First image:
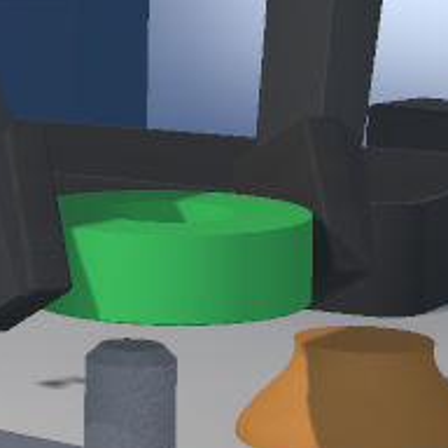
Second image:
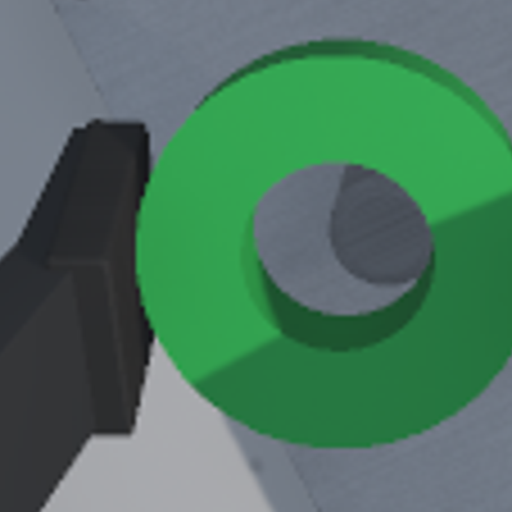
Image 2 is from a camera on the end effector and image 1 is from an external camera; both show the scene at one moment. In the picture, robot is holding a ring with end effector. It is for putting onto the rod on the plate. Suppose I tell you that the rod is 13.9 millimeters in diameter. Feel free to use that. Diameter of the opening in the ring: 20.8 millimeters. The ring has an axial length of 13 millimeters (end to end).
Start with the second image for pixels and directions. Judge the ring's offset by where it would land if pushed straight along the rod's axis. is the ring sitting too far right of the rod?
no
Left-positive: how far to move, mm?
-4.4 mm
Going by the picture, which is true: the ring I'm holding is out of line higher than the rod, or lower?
higher
